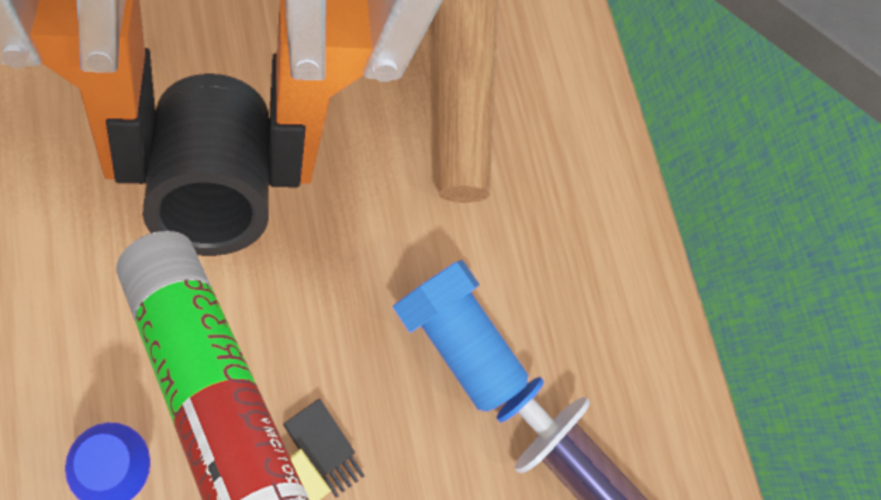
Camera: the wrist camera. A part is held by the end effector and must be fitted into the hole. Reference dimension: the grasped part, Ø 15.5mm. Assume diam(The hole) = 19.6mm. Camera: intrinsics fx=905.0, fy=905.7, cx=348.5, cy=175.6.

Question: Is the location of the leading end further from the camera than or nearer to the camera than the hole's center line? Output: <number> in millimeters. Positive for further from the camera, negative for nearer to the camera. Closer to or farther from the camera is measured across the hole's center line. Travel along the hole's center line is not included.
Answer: -3.1
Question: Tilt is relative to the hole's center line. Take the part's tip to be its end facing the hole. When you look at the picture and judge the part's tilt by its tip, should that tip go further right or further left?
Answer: The tip should go further right.
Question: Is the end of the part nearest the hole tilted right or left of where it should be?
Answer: left
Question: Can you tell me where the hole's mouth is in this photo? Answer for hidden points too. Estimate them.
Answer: (206, 216)
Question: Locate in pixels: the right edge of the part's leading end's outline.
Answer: (186, 249)
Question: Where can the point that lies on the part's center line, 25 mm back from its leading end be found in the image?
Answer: (194, 354)
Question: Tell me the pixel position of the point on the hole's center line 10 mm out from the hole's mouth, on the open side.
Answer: (203, 252)
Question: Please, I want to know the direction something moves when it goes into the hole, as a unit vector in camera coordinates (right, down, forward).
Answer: [-0.06, -0.71, 0.70]
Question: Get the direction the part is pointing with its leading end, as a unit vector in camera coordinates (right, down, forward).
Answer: [-0.43, -0.65, 0.62]
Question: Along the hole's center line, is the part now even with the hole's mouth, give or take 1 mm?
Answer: no
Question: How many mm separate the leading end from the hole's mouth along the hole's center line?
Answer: 14.3 mm
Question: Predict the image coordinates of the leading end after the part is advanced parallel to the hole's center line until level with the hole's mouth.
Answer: (159, 202)
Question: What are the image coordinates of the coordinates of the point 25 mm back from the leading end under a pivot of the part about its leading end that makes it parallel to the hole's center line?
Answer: (141, 365)
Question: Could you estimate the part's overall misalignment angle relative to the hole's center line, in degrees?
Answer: 22
